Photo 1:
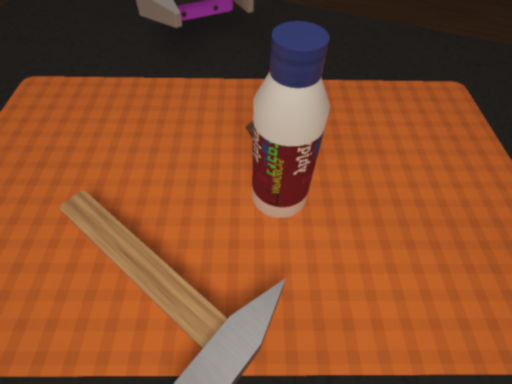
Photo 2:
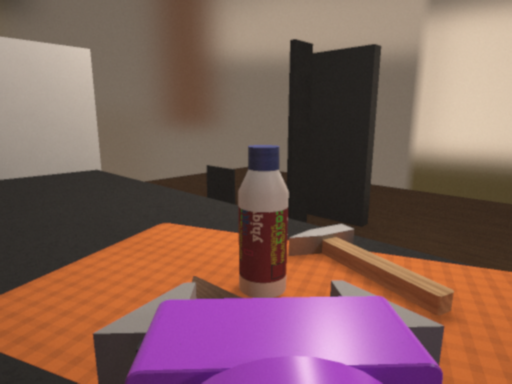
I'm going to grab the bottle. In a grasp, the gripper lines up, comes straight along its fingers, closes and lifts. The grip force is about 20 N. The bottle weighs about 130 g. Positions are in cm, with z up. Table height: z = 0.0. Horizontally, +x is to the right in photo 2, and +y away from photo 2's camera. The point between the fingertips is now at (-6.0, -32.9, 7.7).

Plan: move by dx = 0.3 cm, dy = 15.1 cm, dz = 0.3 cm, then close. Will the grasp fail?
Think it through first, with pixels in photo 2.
Open fingertips: (227, 207) and (298, 206)
Their height above the table: 8.0 cm
Way in: clear.
The fingers overlap it by 2.0 cm from their tips.
Width at the pads: 4.4 cm
Once gripped, the pads press on it about 5° from head-on.
Weight: about 130 g
Center of mass: (263, 228)
The pads can hold that.
Answer: No.

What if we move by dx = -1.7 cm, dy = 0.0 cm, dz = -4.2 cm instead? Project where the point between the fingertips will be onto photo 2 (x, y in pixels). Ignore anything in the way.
(229, 370)

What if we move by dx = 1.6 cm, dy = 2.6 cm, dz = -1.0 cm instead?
(291, 287)

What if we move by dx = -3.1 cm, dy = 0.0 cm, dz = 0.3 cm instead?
(197, 287)

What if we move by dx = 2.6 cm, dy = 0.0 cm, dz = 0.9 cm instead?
(318, 275)

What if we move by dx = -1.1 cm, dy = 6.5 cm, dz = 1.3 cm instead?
(244, 225)

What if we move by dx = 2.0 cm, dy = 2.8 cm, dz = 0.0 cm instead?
(298, 268)

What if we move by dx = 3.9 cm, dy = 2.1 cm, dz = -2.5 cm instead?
(332, 315)
